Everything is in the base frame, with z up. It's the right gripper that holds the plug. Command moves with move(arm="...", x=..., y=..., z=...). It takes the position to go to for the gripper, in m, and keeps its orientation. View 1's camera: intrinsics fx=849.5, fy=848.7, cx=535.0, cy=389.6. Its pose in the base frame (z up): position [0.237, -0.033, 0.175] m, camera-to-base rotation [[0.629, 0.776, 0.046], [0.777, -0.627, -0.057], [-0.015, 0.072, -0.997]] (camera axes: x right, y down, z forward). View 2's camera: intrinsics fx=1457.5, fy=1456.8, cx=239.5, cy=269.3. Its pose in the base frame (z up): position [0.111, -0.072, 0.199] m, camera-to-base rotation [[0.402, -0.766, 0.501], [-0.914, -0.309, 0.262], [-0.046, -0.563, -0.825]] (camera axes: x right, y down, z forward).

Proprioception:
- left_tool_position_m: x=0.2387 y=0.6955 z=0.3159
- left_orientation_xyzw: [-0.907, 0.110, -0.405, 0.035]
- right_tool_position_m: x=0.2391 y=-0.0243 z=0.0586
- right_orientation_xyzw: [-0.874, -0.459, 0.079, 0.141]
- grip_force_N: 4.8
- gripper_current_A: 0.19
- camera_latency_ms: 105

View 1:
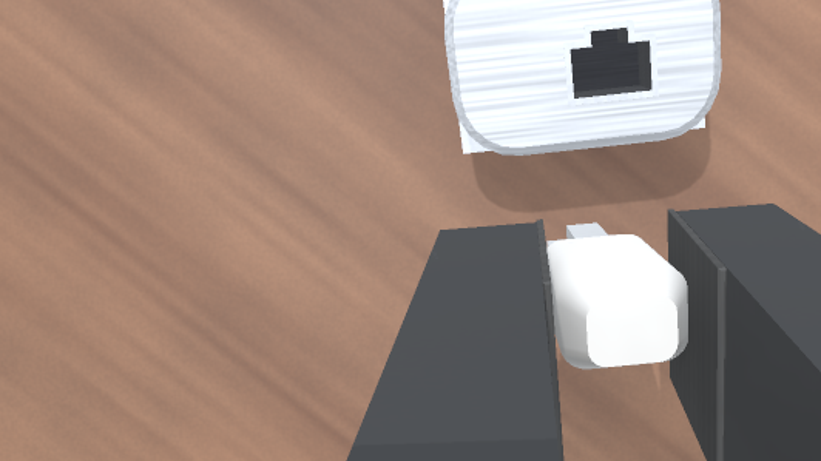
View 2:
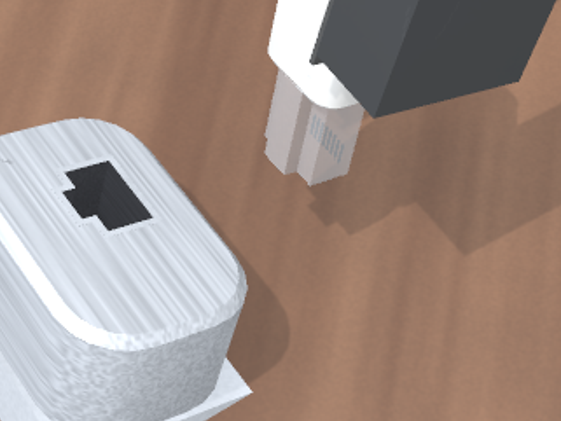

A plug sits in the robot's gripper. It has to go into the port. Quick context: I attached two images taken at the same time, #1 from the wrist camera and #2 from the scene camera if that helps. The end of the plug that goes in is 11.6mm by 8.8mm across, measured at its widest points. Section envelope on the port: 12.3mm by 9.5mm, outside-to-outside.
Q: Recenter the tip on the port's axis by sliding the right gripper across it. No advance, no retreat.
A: move(arm="right", x=0.2207, y=-0.0039, z=0.0675)
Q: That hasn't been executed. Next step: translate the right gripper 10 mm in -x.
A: move(arm="right", x=0.2291, y=-0.0243, z=0.0586)
